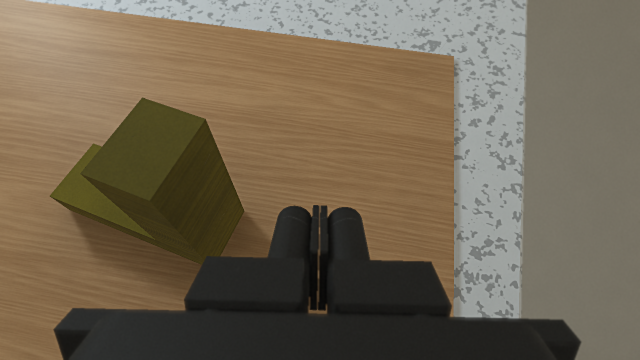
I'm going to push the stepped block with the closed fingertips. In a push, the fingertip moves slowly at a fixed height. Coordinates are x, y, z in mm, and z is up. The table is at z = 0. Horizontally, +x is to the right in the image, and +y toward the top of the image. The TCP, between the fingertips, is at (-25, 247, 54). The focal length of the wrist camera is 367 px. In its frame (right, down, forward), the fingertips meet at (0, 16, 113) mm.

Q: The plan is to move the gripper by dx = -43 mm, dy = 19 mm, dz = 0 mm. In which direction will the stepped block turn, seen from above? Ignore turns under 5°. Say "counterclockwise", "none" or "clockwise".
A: none

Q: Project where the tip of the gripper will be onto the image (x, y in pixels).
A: (191, 175)

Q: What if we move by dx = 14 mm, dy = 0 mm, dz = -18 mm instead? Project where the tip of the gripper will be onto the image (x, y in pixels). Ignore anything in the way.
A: (358, 250)

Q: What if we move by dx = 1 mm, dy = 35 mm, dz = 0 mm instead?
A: (321, 136)

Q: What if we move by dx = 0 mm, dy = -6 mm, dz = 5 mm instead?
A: (319, 244)

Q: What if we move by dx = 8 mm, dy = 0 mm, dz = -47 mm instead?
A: (338, 271)

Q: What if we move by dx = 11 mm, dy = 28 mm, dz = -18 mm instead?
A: (348, 179)

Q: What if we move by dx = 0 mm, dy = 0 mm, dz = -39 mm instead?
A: (318, 265)

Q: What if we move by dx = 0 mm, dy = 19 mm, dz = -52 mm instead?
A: (318, 232)
